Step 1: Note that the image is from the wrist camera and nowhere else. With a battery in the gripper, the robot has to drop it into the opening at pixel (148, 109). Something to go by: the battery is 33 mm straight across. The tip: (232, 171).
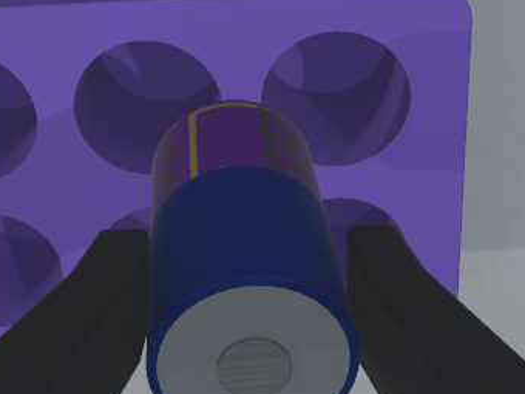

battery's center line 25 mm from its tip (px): (239, 237)
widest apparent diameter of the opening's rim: 150 px
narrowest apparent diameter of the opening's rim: 132 px
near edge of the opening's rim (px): (155, 41)
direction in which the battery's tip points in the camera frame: [-0.07, -0.46, 0.89]
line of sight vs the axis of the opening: 27°
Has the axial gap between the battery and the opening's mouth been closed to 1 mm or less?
no
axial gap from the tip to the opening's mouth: 30 mm
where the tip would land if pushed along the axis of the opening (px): (234, 107)
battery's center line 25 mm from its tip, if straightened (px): (229, 238)
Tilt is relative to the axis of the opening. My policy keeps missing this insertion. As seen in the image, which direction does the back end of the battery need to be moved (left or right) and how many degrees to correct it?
Left, 4 degrees
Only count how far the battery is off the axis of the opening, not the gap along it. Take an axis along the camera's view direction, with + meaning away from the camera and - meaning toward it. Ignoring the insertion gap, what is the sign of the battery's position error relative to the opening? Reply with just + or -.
-
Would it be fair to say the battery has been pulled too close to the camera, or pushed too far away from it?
pulled
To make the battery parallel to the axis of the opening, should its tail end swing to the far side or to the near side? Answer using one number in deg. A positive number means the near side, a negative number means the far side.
-1
